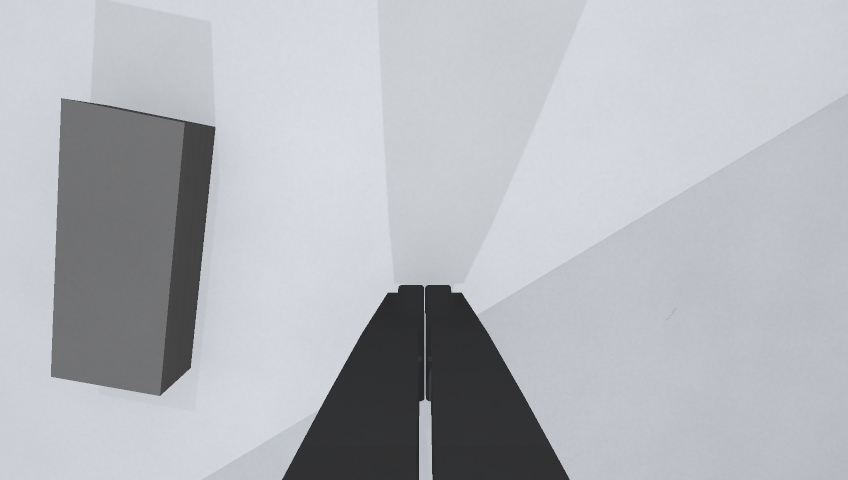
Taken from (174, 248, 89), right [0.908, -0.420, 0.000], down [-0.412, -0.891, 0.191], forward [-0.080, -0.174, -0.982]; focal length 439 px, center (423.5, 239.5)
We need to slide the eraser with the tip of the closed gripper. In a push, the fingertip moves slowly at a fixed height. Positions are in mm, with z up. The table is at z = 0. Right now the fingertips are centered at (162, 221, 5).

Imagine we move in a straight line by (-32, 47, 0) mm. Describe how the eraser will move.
It slides, and turns counterclockwise by about 25° (seen from above).
